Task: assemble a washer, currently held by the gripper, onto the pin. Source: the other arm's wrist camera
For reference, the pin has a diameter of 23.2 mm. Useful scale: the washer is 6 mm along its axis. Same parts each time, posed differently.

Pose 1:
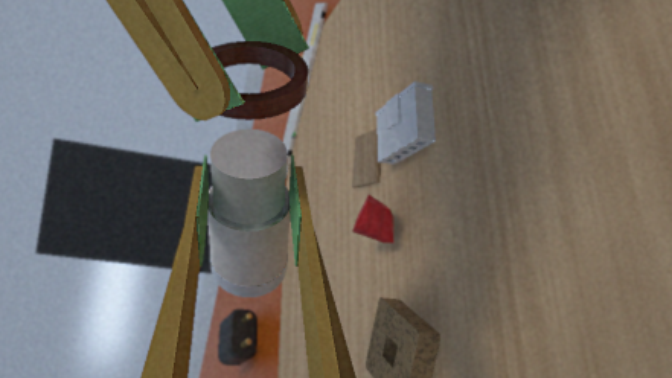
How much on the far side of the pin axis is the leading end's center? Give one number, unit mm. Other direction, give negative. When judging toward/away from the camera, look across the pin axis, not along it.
0

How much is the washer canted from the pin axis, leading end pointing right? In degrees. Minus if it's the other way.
0.0

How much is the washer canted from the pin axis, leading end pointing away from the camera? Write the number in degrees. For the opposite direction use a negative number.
0.0

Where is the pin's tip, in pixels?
(248, 152)

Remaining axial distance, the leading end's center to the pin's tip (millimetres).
23 mm

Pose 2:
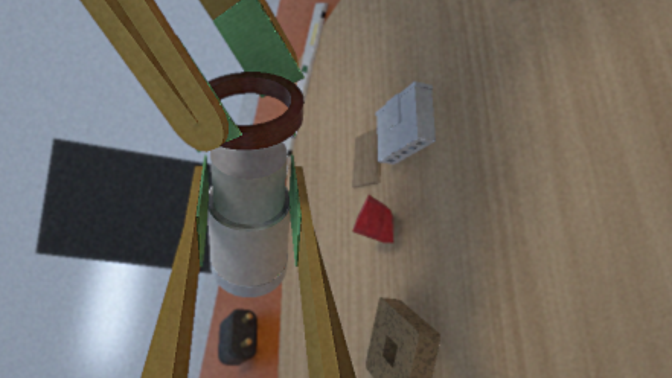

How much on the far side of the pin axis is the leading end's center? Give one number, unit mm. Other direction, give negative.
0

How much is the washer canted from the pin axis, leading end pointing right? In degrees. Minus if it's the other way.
+2.2

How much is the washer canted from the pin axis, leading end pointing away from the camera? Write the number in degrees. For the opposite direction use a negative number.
-1.5

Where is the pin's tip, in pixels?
(248, 152)

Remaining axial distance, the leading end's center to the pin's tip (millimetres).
13 mm

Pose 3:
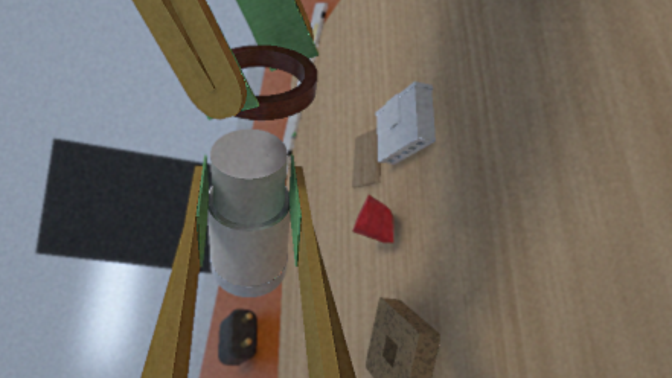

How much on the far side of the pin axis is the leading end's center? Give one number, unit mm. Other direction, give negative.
+4

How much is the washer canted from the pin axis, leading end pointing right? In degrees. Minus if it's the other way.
-0.1

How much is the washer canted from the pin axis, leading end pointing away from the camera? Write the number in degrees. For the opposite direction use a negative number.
-0.2

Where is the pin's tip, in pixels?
(248, 152)

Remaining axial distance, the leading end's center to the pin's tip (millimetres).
20 mm

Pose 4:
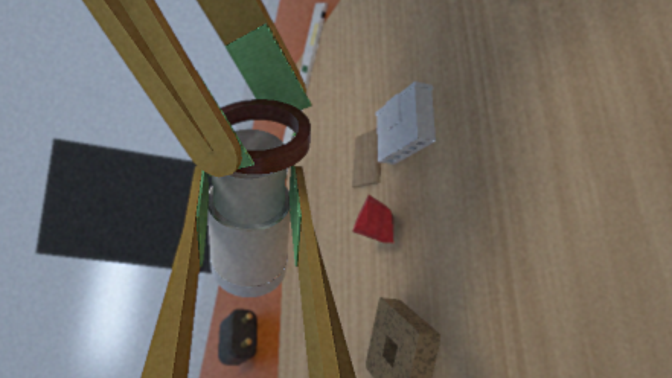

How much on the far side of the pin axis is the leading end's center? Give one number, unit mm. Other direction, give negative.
+1

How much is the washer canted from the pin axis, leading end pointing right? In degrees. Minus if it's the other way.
+2.2

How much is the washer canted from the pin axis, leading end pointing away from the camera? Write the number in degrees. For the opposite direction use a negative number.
-3.9

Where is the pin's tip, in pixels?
(248, 152)

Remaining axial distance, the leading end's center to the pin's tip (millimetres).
3 mm

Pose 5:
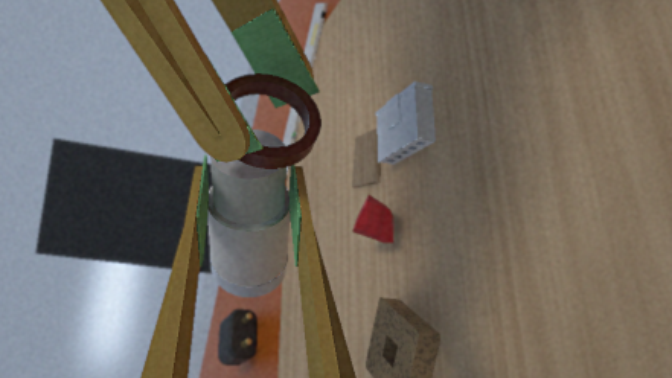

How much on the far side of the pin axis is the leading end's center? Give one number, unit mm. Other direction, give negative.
+3

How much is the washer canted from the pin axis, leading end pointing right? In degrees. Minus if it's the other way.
-9.9

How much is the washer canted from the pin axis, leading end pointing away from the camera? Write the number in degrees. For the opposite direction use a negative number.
+13.3

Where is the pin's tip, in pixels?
(248, 152)

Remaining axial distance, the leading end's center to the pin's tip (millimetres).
8 mm

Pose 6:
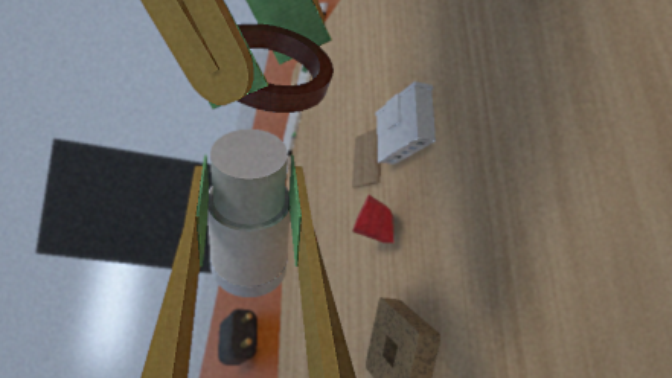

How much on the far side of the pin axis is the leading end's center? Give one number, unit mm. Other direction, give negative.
-4

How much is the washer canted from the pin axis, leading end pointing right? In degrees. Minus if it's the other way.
-11.1

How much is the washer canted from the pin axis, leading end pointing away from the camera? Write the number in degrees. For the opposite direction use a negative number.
+3.3

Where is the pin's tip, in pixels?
(248, 152)

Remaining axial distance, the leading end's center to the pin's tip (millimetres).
29 mm

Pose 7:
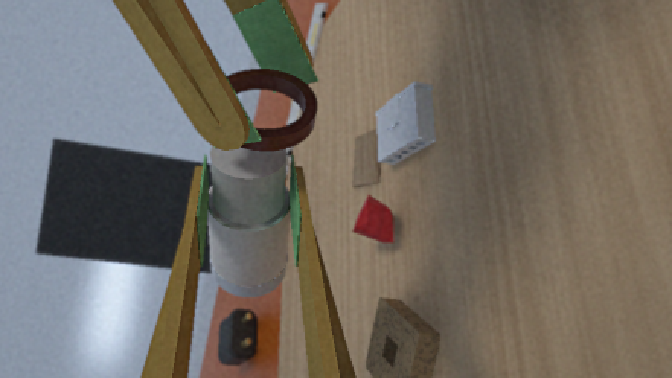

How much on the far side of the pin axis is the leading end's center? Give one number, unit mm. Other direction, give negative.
+6

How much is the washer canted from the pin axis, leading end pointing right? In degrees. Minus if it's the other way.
-2.6

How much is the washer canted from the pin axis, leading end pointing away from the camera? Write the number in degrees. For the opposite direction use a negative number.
+5.3

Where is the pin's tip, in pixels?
(248, 152)

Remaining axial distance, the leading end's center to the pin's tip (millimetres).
10 mm
